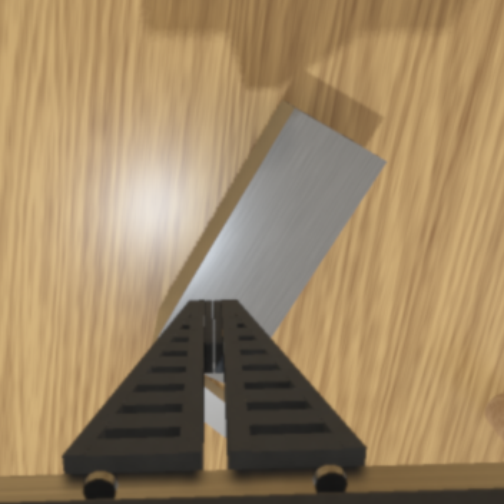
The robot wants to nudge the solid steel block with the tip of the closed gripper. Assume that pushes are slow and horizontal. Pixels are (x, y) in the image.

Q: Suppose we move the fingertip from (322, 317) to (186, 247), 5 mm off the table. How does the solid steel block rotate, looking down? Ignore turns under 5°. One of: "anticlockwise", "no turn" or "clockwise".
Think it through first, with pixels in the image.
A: In the image, it goes mostly left.
The center of mass is at (259, 244). Projected to the push's height, it's at (257, 233).
The push's line passes below the center of mass.
Pushing left, below the center of mass, turns it clockwise.
Answer: clockwise
